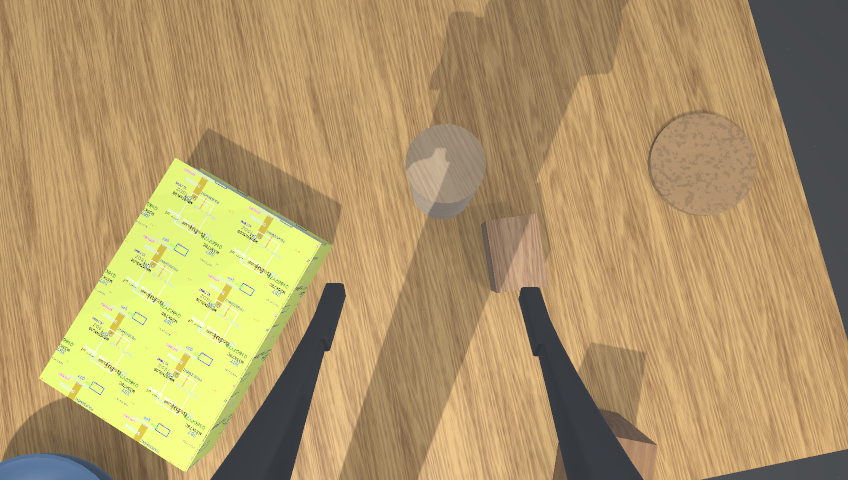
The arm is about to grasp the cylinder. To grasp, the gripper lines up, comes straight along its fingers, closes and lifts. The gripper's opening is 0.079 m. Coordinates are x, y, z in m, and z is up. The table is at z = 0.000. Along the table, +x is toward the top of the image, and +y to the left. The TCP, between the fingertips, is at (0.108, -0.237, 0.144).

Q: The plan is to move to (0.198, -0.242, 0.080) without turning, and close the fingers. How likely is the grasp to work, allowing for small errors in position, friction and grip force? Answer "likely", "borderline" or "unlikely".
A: likely

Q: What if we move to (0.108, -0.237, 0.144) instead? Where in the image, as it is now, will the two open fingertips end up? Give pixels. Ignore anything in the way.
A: (345, 289) and (519, 293)

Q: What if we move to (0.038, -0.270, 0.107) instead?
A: (421, 413) and (567, 417)

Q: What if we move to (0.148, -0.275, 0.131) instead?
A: (430, 207) and (590, 209)

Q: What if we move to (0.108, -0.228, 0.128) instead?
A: (337, 287) and (494, 290)
